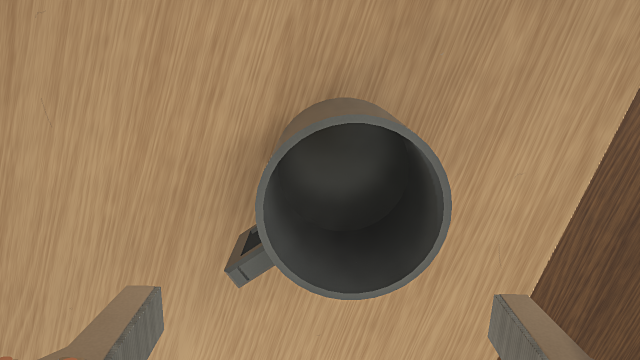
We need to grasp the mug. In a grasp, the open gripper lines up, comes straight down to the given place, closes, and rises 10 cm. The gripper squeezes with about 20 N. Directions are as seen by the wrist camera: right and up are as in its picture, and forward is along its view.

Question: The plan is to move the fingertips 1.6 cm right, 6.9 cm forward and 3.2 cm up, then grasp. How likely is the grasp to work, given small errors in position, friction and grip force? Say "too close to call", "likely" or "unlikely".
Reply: likely

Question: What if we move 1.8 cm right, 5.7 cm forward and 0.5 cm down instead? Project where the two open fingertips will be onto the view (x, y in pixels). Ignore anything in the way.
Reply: [246, 281] and [479, 286]

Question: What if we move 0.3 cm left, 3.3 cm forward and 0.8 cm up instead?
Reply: [184, 265] and [450, 271]

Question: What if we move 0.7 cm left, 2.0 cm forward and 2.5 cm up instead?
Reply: [164, 224] and [451, 231]

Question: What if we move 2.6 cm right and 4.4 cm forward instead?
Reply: [261, 277] and [511, 283]
